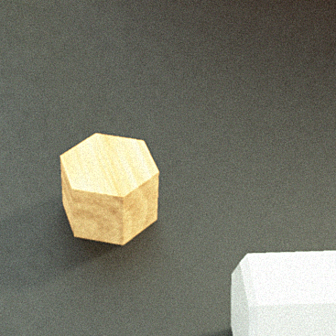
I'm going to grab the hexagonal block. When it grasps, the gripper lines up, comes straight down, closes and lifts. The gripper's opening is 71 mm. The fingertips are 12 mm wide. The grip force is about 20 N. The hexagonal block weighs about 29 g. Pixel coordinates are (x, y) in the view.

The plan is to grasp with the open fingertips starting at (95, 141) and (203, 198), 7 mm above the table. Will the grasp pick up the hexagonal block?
No
